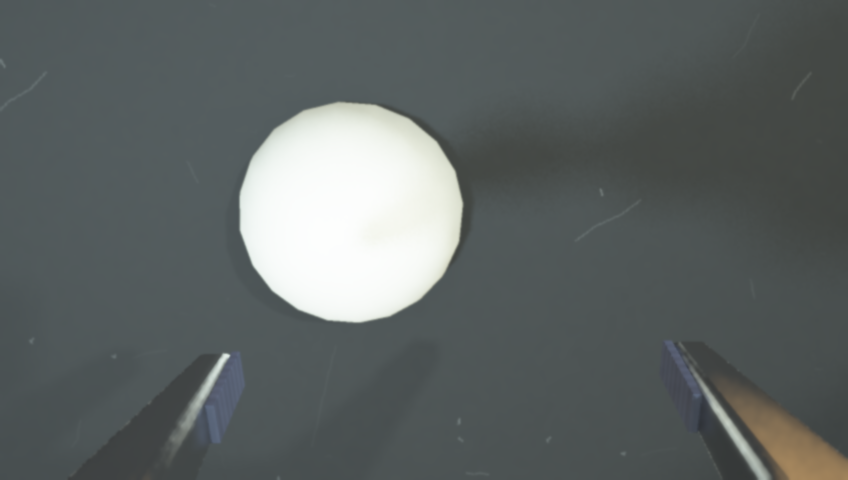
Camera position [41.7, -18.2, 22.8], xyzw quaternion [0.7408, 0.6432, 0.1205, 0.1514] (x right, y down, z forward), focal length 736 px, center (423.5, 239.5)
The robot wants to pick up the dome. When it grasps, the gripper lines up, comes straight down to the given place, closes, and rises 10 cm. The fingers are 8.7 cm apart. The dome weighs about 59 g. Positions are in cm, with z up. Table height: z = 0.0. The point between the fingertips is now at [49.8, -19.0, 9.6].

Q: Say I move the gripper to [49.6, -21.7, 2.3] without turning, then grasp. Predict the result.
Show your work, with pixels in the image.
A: Open fingertips: [211, 242] and [500, 233]
Their height above the table: 2.3 cm
Way in: clear.
The fingers overlap it by 1.3 cm from their tips.
They meet a corner or a slope.
That's too steep for friction to hold.
Answer: It slips out of the fingers as they lift.

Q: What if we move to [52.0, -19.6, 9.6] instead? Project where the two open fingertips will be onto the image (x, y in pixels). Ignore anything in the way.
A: [240, 455] and [637, 447]

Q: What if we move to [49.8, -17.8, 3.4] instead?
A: [335, 246] and [641, 237]
